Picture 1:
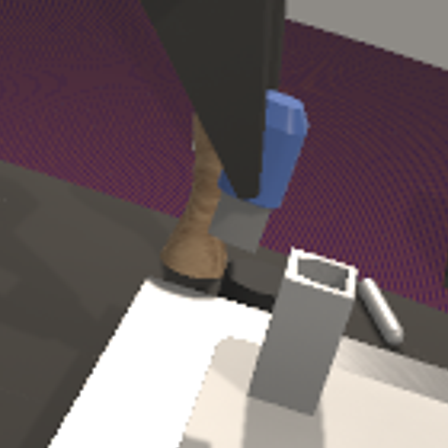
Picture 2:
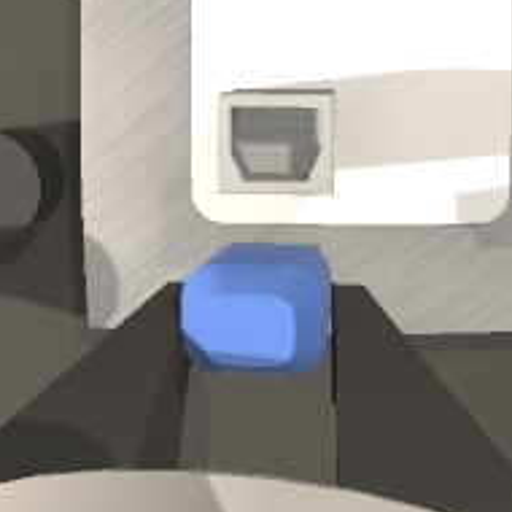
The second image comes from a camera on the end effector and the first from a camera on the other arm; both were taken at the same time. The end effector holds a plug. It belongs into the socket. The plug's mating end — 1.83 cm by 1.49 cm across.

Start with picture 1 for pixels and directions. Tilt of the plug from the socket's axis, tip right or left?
left

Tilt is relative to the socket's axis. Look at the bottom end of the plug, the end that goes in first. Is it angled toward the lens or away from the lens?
toward

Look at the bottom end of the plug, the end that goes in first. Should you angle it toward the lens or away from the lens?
away

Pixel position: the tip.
(234, 235)

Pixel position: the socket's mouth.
(322, 272)

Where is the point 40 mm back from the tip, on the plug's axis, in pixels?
(279, 108)

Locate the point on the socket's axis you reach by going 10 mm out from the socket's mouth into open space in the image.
(332, 241)

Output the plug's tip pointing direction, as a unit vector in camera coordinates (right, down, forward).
[-0.25, 0.85, 0.47]

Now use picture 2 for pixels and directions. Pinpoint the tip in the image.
(277, 278)

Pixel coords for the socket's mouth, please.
(275, 144)

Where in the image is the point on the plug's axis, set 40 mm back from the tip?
(250, 326)

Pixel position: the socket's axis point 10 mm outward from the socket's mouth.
(272, 149)

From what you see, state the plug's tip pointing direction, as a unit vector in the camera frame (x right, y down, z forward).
[-0.01, 0.01, 1.00]

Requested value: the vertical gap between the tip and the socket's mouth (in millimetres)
3 mm

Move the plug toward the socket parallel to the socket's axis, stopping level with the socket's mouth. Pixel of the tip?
(277, 274)

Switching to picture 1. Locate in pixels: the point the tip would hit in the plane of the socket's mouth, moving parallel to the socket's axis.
(231, 245)

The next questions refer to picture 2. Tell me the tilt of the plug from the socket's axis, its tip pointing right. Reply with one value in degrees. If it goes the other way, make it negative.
2

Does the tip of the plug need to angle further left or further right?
Further left

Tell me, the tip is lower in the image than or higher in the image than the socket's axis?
lower

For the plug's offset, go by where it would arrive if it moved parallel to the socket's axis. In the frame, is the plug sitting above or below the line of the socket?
Below
